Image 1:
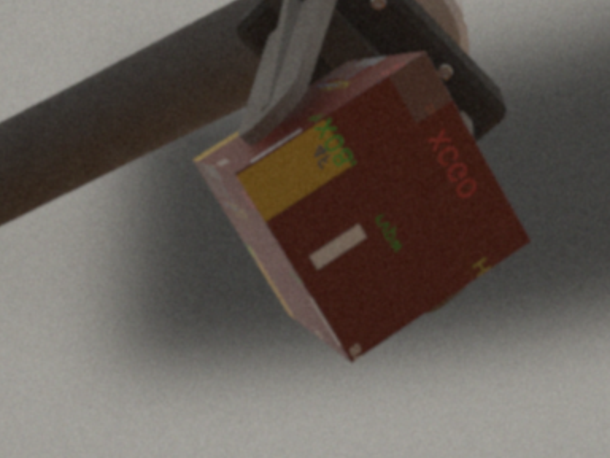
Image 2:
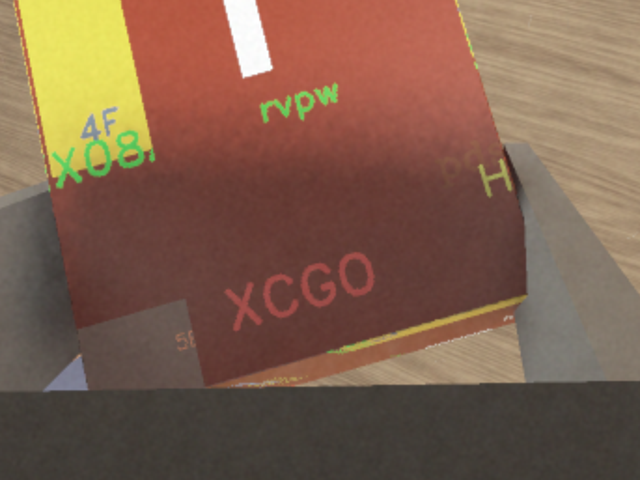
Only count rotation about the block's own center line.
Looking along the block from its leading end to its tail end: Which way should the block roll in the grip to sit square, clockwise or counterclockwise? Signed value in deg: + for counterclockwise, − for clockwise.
+14.7
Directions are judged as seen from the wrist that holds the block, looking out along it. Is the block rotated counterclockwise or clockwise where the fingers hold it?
Counterclockwise
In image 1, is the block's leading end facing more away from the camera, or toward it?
Toward
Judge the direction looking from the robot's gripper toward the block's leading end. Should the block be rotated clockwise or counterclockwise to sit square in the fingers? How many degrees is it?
14.7° clockwise
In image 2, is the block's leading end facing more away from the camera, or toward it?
Away
